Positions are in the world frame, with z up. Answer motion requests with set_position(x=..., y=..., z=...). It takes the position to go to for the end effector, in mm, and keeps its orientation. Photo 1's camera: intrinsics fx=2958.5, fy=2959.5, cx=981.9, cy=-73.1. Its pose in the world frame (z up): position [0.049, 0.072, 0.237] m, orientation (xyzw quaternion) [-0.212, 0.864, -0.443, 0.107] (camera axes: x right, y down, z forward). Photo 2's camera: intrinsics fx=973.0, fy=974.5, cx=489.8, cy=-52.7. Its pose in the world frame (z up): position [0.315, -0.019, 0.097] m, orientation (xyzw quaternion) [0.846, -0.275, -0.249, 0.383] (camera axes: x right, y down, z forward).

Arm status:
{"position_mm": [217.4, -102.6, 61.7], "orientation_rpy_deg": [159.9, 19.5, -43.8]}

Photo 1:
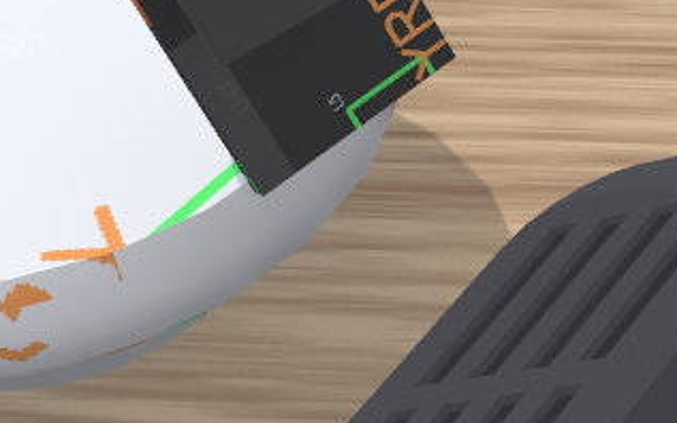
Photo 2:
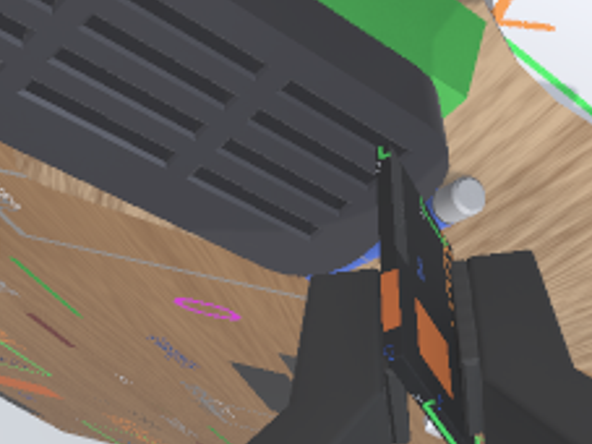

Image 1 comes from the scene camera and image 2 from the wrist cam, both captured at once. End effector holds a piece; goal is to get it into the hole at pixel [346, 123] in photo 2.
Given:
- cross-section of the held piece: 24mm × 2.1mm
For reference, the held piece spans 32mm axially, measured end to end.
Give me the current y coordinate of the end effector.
-102.6

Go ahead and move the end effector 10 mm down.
set_position(x=217.4, y=-102.6, z=51.7)

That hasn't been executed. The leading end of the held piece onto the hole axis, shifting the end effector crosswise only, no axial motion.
set_position(x=209.8, y=-98.8, z=66.0)

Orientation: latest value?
[159.9, 19.5, -43.8]
